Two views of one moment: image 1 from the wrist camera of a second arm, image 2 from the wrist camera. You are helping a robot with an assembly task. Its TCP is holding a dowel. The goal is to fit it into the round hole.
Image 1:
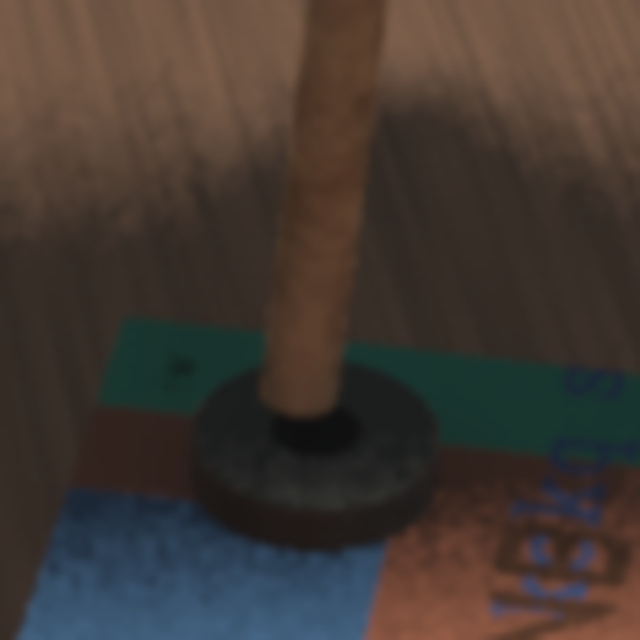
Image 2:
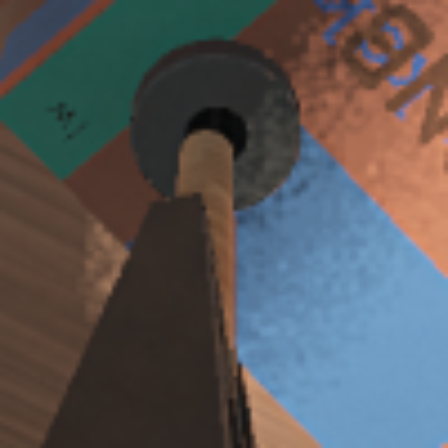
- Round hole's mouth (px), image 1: (315, 428)
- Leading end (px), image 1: (297, 400)
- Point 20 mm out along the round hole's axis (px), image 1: (324, 194)
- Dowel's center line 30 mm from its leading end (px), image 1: (345, 17)
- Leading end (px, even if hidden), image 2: (206, 155)
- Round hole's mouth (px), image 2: (216, 136)
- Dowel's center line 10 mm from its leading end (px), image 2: (205, 191)
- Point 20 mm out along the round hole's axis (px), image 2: (218, 233)
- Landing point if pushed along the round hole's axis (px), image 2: (206, 144)
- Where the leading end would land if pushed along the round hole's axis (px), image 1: (296, 426)
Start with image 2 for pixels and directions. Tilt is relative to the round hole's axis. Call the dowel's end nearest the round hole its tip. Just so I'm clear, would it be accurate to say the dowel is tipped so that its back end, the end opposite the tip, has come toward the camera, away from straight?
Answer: Yes
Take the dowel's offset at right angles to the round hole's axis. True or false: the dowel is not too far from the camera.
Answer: False
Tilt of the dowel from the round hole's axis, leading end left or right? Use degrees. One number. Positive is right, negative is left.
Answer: 1
